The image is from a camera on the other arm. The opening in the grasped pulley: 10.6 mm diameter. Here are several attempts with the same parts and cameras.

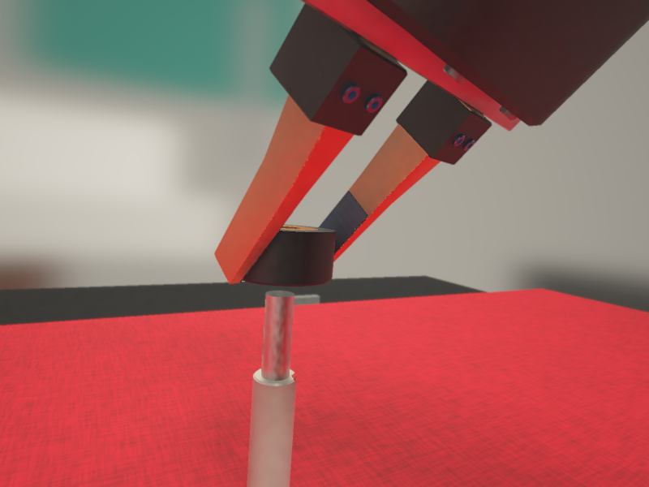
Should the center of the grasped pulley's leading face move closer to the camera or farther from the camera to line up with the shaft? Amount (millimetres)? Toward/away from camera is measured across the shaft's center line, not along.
0.0 mm
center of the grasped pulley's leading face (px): [281, 276]
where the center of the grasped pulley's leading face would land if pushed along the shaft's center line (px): [280, 293]
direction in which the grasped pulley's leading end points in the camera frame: [-0.07, 0.99, 0.10]

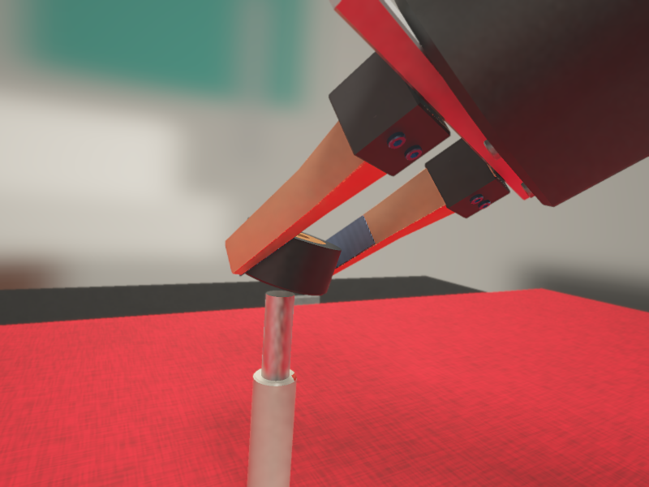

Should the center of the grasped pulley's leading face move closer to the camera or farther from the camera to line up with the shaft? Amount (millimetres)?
closer, 5.9 mm
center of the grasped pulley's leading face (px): [280, 277]
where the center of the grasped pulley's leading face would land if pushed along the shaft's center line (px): [279, 289]
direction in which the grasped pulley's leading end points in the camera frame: [-0.33, 0.94, 0.08]

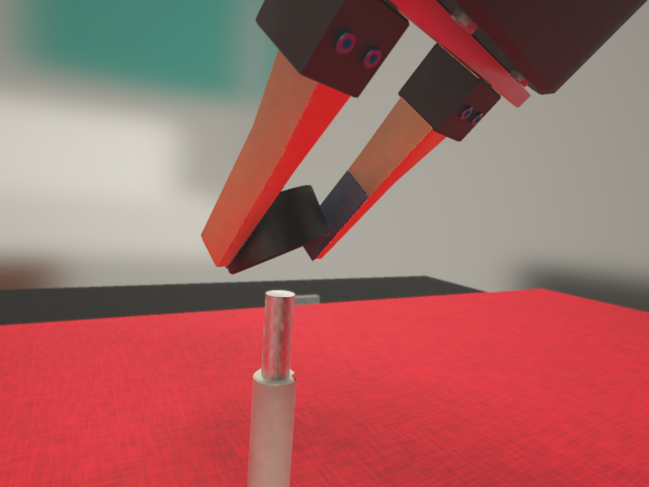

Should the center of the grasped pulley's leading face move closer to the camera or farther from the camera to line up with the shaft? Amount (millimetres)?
farther, 6.7 mm
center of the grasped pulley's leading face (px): [281, 254]
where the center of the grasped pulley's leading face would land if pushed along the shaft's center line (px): [278, 298]
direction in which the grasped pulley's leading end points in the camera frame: [0.38, 0.93, 0.02]

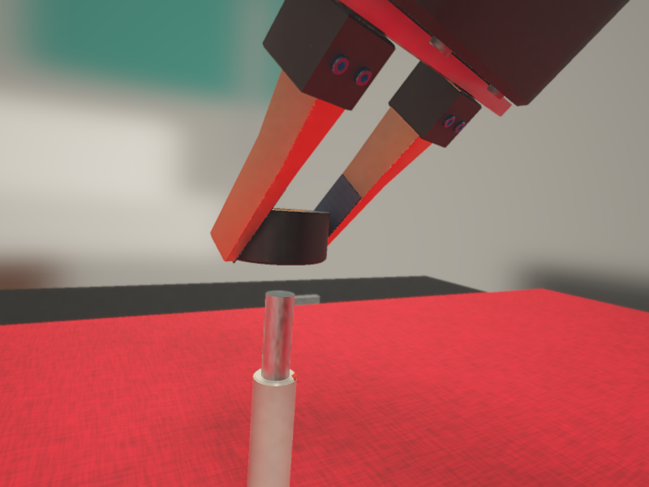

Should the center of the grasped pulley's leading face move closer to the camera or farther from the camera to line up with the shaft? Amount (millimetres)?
closer, 3.5 mm
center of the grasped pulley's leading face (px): [276, 257]
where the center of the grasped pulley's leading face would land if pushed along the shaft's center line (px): [274, 291]
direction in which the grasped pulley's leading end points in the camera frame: [-0.07, 0.99, 0.10]

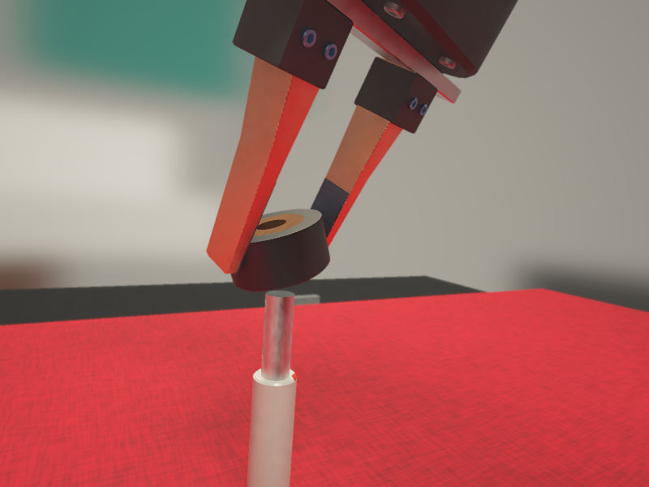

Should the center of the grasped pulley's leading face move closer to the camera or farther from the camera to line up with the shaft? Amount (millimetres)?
closer, 4.0 mm
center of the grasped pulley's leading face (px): [282, 269]
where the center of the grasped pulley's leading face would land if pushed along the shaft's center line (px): [280, 291]
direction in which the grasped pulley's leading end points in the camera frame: [0.19, 0.93, 0.32]

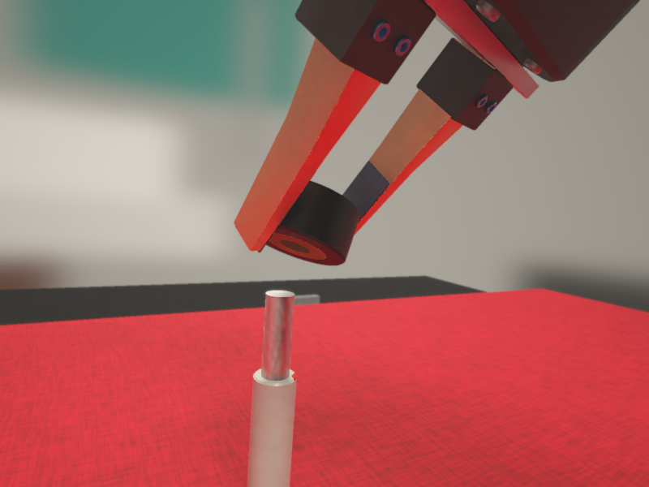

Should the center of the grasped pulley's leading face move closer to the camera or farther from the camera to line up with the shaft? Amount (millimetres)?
farther, 3.6 mm
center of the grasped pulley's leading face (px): [294, 246]
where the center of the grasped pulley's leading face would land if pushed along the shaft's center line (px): [291, 296]
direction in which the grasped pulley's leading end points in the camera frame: [-0.32, 0.91, -0.26]

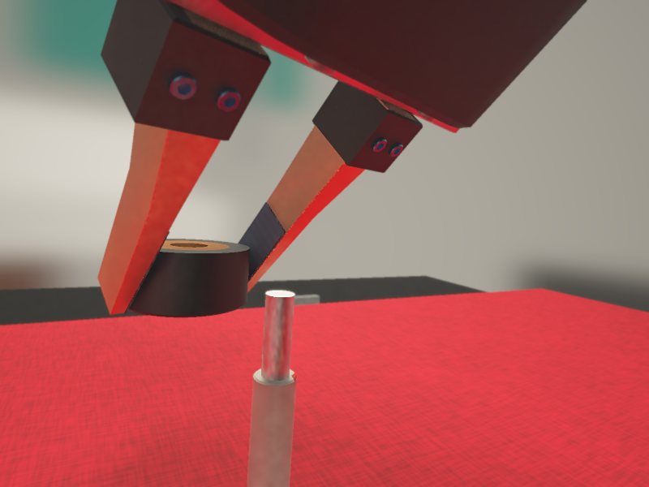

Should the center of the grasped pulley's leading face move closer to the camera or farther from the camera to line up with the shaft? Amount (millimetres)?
farther, 13.4 mm
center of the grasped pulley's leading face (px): [186, 301]
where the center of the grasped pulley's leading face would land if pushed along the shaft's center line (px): [186, 301]
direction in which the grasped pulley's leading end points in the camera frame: [-0.07, 0.99, 0.10]

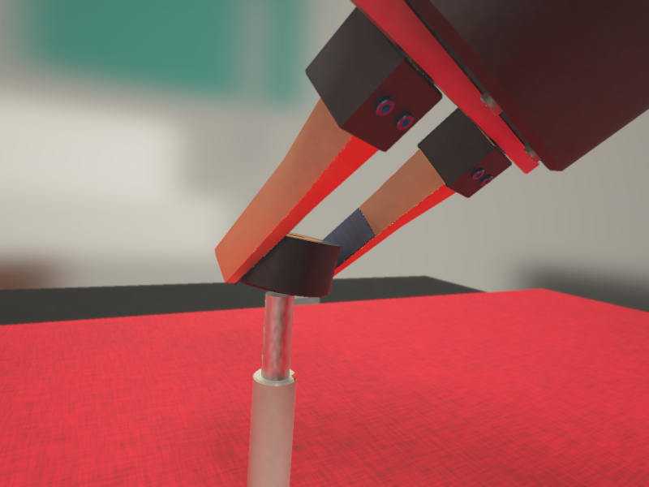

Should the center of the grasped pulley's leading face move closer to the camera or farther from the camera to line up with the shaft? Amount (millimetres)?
farther, 3.6 mm
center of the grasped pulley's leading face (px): [278, 283]
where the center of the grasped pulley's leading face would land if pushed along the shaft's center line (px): [277, 296]
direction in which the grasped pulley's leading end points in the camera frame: [-0.22, 0.97, 0.05]
